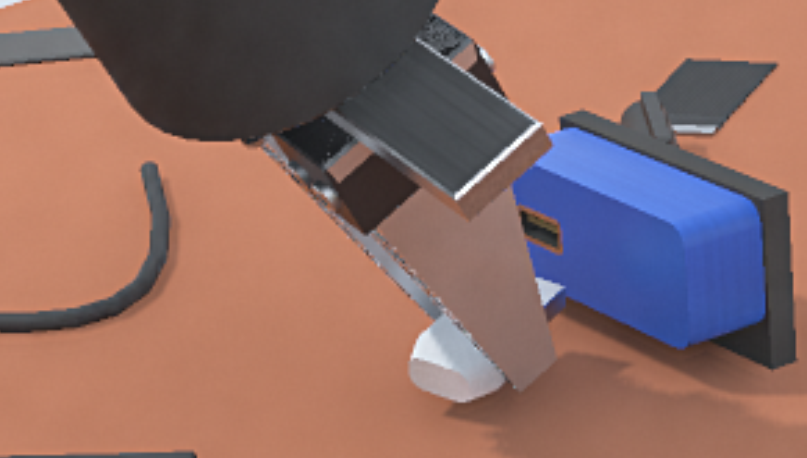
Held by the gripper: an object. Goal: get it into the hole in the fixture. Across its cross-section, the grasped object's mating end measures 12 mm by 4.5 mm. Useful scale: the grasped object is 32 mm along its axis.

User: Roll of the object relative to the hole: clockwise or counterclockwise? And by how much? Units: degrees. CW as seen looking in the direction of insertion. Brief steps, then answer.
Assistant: Across its tip, its midline runs from [511, 278] to [566, 296]
Matched to the hole, that would run from [511, 282] to [565, 291]
So it's rolled about 10° clockwise
So: Clockwise, 10°
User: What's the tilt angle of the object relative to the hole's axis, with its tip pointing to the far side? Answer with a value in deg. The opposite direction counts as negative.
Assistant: 14
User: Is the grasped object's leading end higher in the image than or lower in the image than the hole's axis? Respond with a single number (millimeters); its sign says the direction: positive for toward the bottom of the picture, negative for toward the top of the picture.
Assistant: 10.0
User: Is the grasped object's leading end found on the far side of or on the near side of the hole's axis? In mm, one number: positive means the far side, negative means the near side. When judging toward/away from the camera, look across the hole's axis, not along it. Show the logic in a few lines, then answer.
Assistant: Tip at [538, 287], hole at [539, 229]
Gap along the axis ≈ 9.6 mm
Pushed straight in, it lands at [581, 272]
Its miss has a component of 26.9 px to the near side
Scale that way ≈ 2.78 px/mm
Offset = 26.9 / 2.78 = 9.7 mm
So: -9.7
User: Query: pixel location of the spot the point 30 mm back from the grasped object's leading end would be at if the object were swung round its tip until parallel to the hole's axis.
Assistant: [399, 332]
